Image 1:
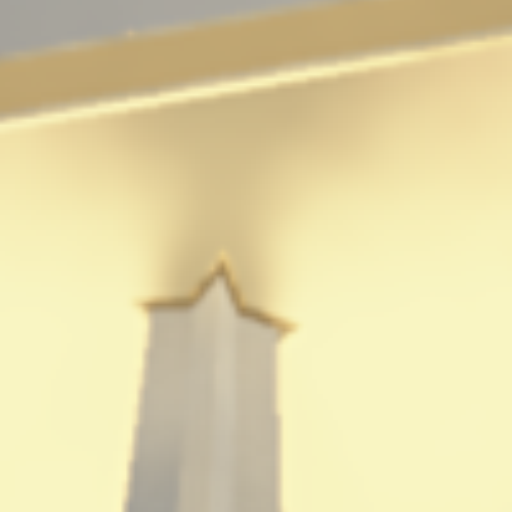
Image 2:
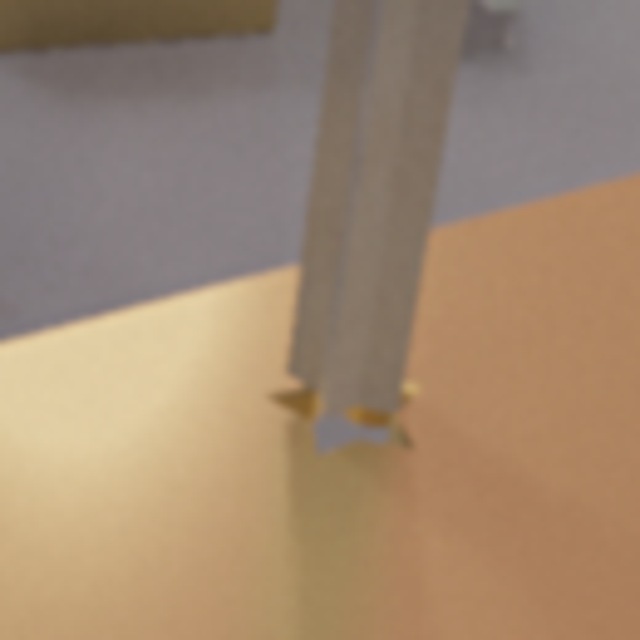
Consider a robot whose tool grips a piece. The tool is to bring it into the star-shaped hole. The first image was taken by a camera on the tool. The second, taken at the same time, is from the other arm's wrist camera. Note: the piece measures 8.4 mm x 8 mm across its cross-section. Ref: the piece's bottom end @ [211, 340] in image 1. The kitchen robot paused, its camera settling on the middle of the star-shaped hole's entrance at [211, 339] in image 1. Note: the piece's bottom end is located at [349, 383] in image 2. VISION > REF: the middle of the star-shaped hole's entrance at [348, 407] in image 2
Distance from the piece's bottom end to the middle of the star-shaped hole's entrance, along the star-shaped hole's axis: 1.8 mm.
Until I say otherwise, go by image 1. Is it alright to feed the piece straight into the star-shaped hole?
Yes. It's lined up and straight, so push it straight in.
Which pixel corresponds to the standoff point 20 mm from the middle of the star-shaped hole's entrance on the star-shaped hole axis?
[205, 433]
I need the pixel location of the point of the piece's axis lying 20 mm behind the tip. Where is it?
[205, 438]
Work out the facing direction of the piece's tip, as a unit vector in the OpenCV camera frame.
[0.00, -0.44, 0.90]
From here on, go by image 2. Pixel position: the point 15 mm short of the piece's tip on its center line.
[376, 204]
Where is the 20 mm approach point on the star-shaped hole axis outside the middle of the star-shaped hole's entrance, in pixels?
[384, 165]
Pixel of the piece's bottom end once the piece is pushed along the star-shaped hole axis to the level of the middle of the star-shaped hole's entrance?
[346, 403]
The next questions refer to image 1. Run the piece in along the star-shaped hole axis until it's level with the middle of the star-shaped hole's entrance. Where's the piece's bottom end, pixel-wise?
[211, 333]
